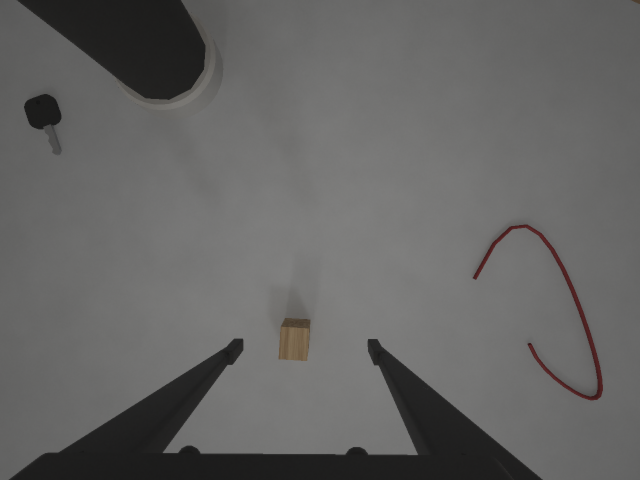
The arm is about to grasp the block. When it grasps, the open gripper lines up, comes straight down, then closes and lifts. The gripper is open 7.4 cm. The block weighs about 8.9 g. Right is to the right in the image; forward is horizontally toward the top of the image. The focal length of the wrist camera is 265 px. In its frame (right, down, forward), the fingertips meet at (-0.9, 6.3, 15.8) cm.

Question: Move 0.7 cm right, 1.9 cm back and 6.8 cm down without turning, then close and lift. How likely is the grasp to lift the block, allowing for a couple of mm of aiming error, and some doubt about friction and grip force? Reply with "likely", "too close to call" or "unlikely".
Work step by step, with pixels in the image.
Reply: Open fingertips: (275, 336) and (362, 336)
Their height above the table: 1.0 cm
Way in: clear.
The fingers overlap it by 1.5 cm from their tips.
Width at the pads: 2.2 cm
Once gripped, the pads press on it head-on.
Weight: about 8.9 g
Center of mass: (295, 338), 0.1 cm horizontally from the middle of where it's gripped
The pads can hold that.
Answer: likely

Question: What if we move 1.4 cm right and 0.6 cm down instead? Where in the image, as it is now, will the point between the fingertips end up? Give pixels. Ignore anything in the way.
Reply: (329, 341)

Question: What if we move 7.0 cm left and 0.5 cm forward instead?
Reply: (188, 336)

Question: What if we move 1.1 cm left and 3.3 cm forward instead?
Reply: (286, 288)

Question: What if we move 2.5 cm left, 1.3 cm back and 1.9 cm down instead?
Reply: (269, 353)

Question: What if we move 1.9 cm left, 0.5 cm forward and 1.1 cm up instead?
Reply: (270, 342)

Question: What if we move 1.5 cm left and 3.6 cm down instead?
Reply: (288, 325)

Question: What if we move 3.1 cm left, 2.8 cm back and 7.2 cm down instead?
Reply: (274, 345)

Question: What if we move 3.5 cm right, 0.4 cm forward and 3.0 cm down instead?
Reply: (357, 323)
